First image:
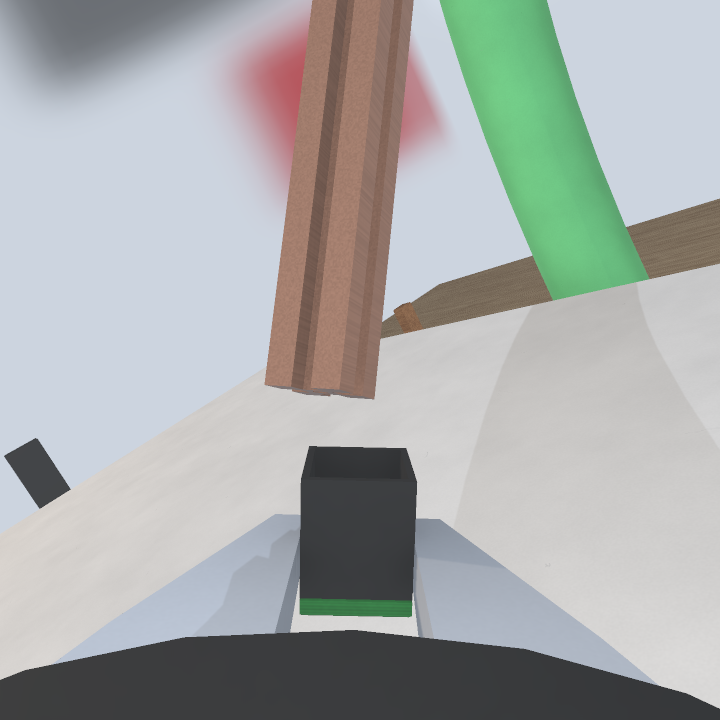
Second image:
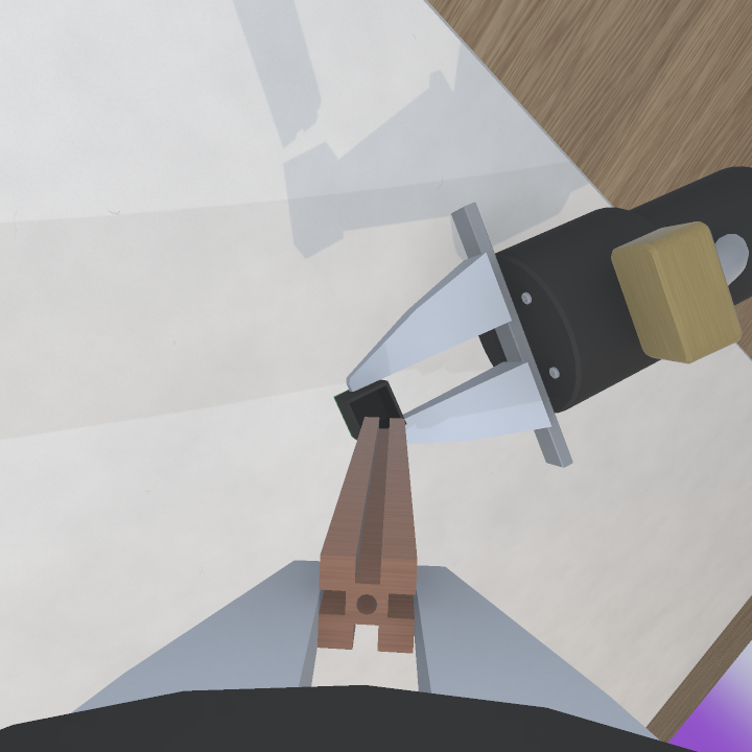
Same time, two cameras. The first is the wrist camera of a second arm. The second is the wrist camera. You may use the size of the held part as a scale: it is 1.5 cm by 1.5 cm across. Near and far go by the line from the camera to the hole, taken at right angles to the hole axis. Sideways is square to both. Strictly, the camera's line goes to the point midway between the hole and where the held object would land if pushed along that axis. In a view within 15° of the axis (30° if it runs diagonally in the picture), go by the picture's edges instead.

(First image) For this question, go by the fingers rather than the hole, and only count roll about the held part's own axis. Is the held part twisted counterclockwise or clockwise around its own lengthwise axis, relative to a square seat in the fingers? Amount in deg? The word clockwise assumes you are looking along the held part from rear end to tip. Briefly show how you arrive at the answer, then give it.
Across its tip, its midline runs from [286, 390] to [358, 394]
Square in the fingers, that would run from [286, 390] to [358, 394]
So it's rolled about 0°
Final answer: 0°
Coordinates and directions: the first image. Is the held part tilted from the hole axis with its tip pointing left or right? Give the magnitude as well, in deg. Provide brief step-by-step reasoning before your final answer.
Tip at [321, 392]
50 mm back along its center line: [349, 138]
If it were straight, that would be at [325, 106]
The difference has a component of 23.4 px right
At about 5.45 px/mm, that's 23.4 / 5.45 = 4.3 mm
Its rear end leans asin(4.3 / 50) = 5° that way, so its tip points left
Final answer: 5° left
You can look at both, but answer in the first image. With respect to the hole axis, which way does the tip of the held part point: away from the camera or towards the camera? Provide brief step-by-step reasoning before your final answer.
If it were straight, the held part would be seen about 79° from end-on
It's seen about 94° from end-on
Its rear end leans 94 - 79 = 15° away from the camera, so its tip points towards the camera
Final answer: towards
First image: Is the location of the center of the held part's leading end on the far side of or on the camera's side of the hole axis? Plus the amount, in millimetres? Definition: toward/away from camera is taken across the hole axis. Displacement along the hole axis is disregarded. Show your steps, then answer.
The first image: tip at [321, 392], hole at [358, 462]
The second image: tip at [383, 437], hole at [376, 413]
Let g be the gap along the axis, d the offset away from the first image's camera, and s the offset to the right in the first image
s ≈ -7.0 mm
In the first image it looks 12.5 mm out along the axis: 0.95 g + 0.31 d + 0.01 s = 12.5
In the second image it looks 7.3 mm across the axis (down is positive): 0.75 d - 0.66 s = 7.3
Solving: g = 12.1 mm, d = 3.6 mm
Final answer: 3.6 mm to the far side
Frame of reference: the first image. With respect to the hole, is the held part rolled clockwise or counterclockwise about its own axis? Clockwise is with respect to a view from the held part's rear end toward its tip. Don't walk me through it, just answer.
clockwise
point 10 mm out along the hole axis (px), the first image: [359, 408]
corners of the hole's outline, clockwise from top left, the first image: [315, 448], [400, 450], [408, 479], [309, 477]
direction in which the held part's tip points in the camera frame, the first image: [-0.10, 0.99, -0.14]
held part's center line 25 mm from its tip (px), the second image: [382, 451]
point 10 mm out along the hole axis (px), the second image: [383, 415]
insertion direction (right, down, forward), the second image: [-0.24, -0.05, 0.97]
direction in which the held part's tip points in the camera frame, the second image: [0.05, -0.09, 0.99]
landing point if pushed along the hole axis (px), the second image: [375, 432]
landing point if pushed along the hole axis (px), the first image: [320, 455]
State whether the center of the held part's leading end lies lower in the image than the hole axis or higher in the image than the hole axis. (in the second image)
lower
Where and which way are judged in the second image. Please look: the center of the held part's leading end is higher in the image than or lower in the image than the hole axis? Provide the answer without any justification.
lower
